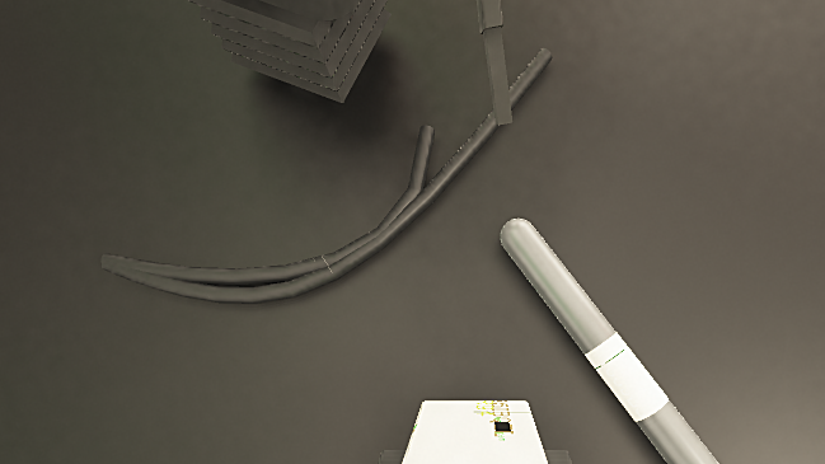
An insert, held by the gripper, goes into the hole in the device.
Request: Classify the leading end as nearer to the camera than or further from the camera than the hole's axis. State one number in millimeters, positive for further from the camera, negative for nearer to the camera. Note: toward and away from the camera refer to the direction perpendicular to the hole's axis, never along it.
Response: -4
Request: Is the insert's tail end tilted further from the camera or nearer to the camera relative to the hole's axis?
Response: nearer
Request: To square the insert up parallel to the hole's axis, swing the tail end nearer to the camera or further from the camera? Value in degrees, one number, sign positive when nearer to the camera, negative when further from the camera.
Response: -18.0
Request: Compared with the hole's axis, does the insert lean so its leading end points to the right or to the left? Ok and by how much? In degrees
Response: 8.8° right
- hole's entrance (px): [502, 426]
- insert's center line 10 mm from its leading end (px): [495, 57]
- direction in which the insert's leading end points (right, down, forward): [0.17, 0.88, 0.44]
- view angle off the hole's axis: 66.4°
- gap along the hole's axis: 57 mm
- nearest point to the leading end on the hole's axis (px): [505, 128]
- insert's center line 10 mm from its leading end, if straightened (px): [504, 61]
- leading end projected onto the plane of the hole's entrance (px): [500, 433]
